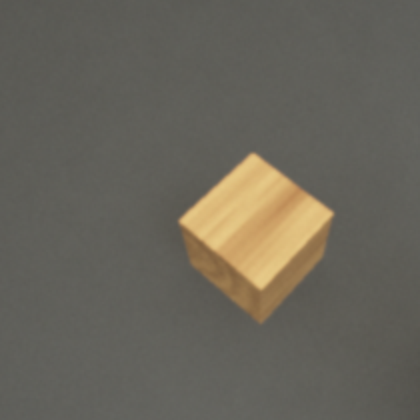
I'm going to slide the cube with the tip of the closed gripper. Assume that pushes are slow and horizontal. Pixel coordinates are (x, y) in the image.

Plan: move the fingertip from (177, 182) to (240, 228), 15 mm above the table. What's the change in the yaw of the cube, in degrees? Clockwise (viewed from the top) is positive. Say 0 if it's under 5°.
0
